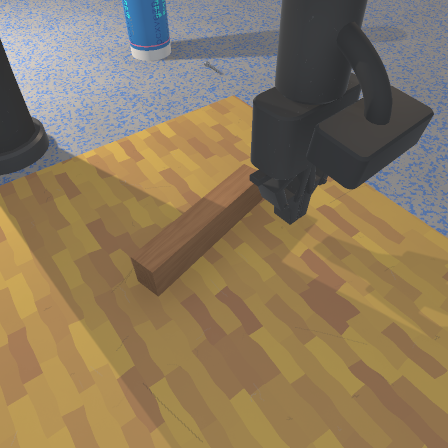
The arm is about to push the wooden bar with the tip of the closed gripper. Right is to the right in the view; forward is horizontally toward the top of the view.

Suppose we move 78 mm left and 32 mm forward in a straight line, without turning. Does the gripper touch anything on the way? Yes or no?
Yes
